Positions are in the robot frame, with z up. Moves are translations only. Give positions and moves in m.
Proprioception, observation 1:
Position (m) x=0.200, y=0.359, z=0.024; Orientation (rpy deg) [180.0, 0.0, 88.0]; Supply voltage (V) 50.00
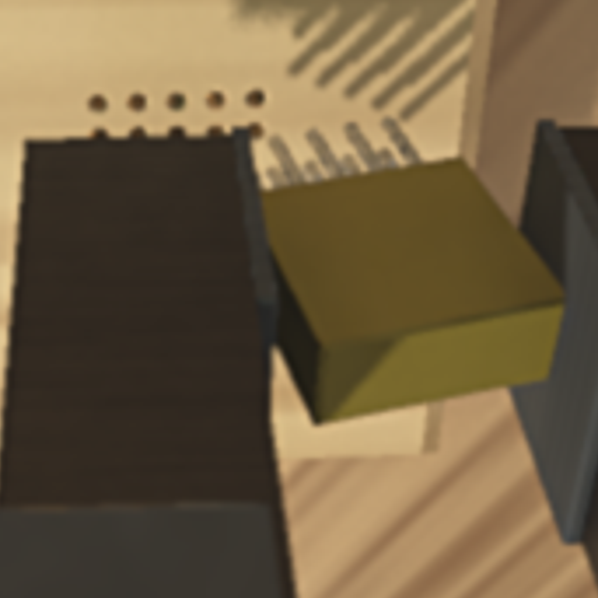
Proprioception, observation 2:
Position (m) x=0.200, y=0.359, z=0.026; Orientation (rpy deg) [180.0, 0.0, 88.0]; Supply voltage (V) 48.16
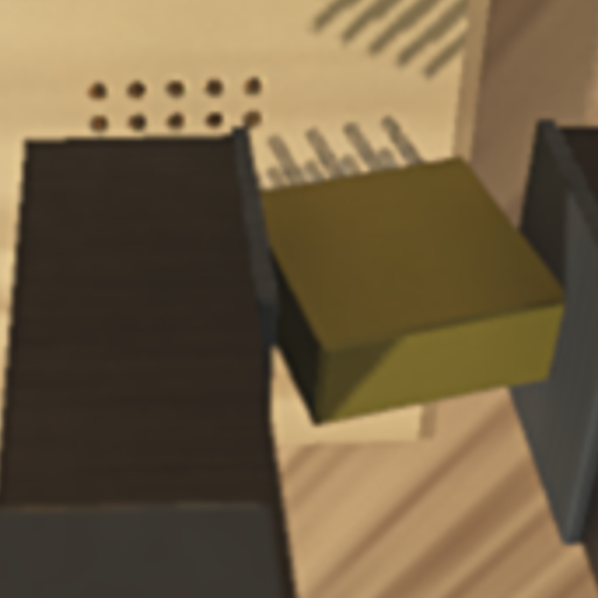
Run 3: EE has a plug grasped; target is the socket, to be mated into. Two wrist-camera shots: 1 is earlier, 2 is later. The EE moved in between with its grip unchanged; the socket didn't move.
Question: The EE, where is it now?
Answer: x=0.200, y=0.359, z=0.026
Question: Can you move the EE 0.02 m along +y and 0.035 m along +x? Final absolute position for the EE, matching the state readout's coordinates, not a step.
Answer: x=0.235, y=0.379, z=0.026
